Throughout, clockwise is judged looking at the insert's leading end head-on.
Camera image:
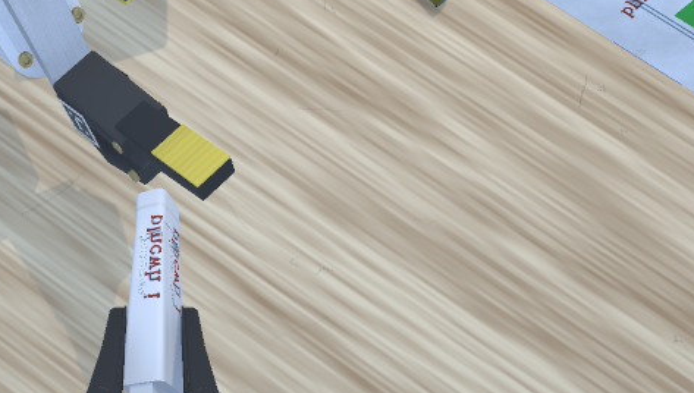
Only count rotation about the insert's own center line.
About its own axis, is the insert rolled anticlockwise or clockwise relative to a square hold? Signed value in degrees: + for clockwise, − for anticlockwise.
25
